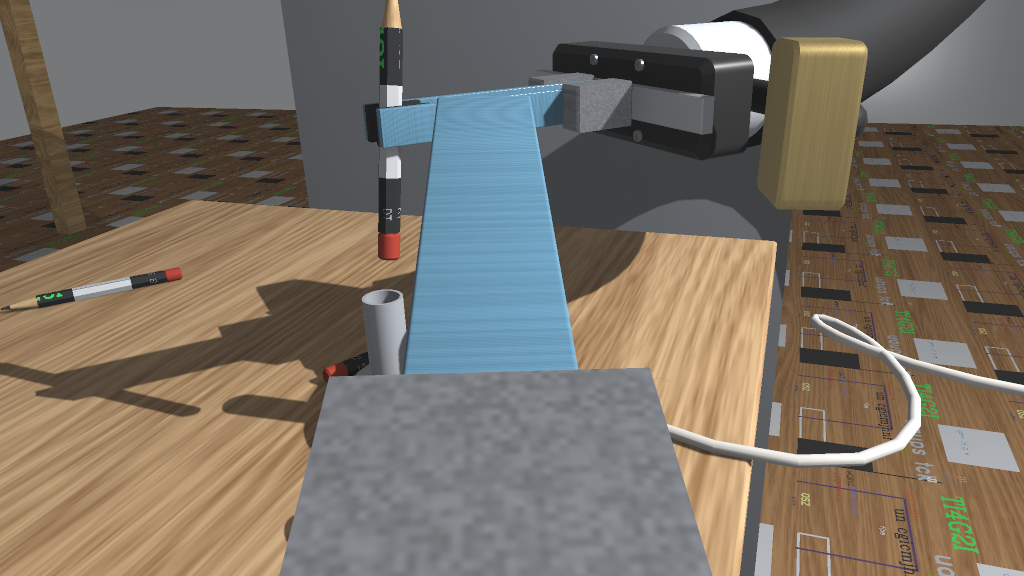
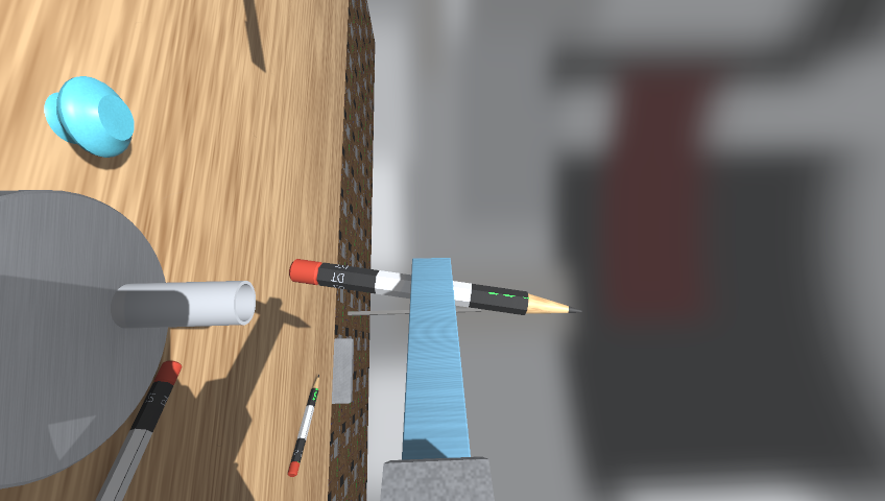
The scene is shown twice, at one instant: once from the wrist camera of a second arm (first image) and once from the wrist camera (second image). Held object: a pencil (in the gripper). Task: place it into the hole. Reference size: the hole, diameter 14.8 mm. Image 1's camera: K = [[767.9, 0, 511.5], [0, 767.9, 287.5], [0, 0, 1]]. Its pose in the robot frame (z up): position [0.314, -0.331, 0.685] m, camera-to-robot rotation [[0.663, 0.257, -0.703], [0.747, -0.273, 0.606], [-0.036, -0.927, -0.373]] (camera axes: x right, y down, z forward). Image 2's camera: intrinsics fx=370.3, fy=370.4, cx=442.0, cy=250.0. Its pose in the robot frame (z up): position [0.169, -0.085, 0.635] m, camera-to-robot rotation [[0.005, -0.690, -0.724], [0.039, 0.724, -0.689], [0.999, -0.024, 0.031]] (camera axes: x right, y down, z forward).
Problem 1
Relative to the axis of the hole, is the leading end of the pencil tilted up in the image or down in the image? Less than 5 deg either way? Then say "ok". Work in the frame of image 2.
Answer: up
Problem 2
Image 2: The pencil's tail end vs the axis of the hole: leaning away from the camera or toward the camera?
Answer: toward
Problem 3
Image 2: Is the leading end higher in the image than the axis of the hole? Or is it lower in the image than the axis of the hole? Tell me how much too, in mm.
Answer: higher, 12.1 mm
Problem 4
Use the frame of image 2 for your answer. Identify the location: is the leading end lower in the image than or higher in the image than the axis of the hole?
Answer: higher
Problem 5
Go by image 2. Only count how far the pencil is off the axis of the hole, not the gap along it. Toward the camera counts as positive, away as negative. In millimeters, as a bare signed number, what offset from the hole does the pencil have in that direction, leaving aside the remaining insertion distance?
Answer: 9.1
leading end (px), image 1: [388, 258]
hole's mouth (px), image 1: [382, 297]
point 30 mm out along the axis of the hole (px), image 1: [375, 230]
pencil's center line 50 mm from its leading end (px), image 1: [390, 131]
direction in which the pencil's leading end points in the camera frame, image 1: [-0.05, 0.97, 0.22]
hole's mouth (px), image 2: [245, 302]
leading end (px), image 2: [293, 269]
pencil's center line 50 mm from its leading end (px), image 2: [424, 288]
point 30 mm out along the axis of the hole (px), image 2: [321, 300]
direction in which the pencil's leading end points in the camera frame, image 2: [-0.99, -0.14, 0.04]
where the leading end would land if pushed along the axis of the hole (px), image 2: [233, 271]
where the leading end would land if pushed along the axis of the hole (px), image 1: [394, 309]
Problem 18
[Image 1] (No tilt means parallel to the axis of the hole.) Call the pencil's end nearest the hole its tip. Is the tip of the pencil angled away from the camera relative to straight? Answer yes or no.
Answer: no
